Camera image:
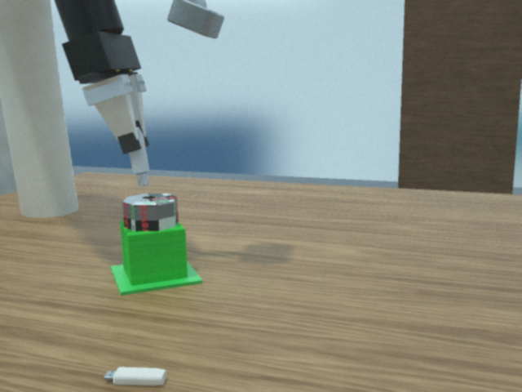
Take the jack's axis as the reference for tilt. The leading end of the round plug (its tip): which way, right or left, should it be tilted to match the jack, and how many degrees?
Left, 7°

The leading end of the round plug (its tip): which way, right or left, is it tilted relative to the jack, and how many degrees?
Right, 7°

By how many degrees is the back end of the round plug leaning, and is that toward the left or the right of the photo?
7°, toward the left.

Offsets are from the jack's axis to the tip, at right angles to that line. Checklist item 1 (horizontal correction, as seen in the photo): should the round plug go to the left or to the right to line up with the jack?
Right

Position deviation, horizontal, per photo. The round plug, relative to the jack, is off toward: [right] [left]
Left

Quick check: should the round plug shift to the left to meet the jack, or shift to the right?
It should shift to the right.
